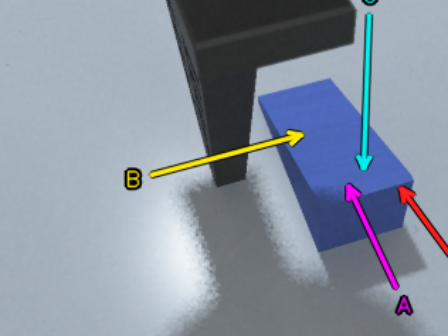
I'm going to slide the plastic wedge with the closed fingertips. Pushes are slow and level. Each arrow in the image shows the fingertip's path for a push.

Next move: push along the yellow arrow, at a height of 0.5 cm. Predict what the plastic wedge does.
It slides, and turns clockwise by about 20° (seen from above).
